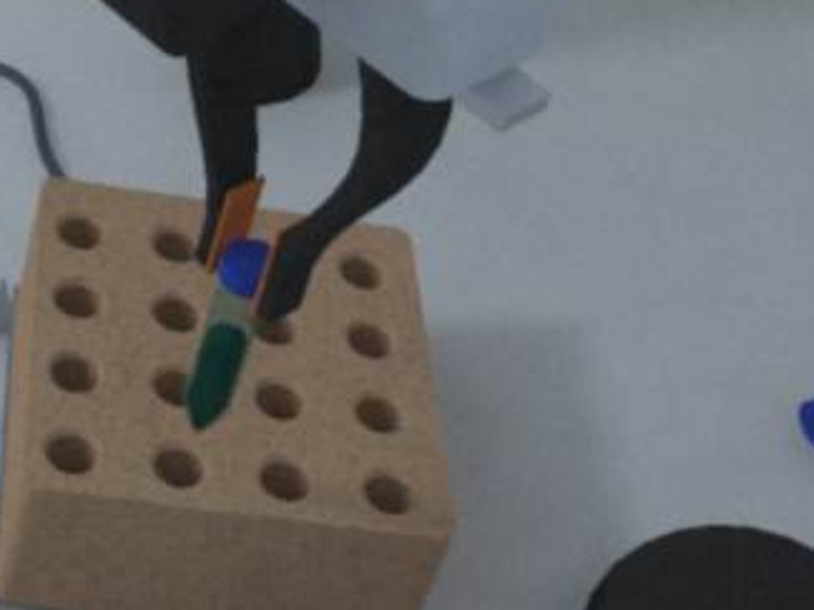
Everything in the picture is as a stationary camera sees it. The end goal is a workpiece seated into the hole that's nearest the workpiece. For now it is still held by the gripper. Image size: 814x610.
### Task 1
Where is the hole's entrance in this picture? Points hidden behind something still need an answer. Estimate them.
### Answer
[180, 464]

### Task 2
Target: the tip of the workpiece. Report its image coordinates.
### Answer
[197, 428]

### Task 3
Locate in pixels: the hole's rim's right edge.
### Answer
[204, 472]

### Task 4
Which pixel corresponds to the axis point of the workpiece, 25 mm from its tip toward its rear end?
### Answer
[215, 374]

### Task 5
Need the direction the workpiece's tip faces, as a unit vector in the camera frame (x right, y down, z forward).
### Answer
[-0.21, 0.75, 0.62]

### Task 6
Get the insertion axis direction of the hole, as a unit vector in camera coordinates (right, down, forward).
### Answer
[-0.21, 0.78, 0.58]

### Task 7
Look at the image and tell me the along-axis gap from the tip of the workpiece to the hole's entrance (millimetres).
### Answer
16.0

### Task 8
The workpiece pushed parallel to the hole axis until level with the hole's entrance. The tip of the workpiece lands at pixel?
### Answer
[186, 463]

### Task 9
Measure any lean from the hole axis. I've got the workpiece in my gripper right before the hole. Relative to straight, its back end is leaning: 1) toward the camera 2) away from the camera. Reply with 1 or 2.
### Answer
1

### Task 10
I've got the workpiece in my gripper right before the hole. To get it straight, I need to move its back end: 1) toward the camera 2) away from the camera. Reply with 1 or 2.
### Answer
2
